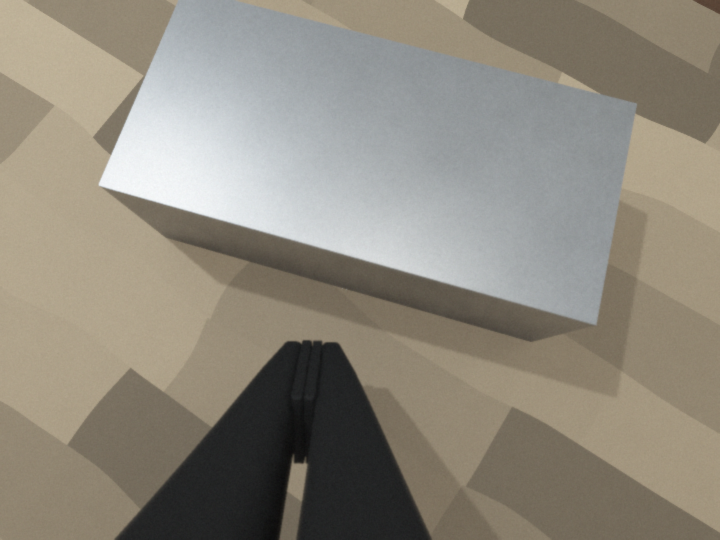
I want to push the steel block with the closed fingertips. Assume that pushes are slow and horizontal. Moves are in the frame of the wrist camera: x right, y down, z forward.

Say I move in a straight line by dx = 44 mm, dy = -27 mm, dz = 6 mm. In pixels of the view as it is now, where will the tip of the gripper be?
(496, 257)

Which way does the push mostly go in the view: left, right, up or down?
right

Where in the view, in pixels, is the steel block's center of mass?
(371, 179)

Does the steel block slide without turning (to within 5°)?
No.

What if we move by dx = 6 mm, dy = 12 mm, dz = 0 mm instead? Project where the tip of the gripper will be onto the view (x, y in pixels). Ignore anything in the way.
(340, 422)

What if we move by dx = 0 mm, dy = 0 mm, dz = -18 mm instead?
(304, 388)

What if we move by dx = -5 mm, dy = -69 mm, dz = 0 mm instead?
(293, 72)

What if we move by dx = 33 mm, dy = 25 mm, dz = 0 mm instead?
(454, 478)
